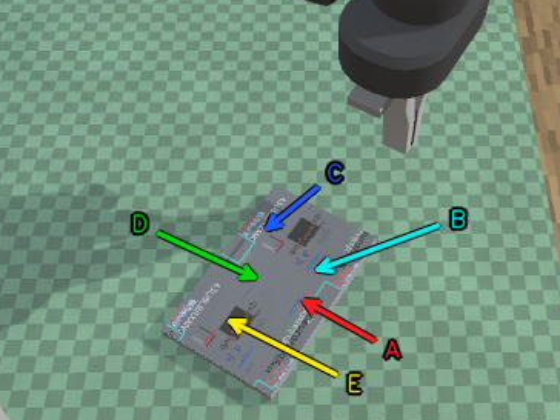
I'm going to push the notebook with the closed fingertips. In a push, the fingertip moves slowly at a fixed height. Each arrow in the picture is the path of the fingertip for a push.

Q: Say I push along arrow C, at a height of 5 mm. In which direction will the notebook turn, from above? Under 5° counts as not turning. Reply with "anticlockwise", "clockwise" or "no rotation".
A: anticlockwise
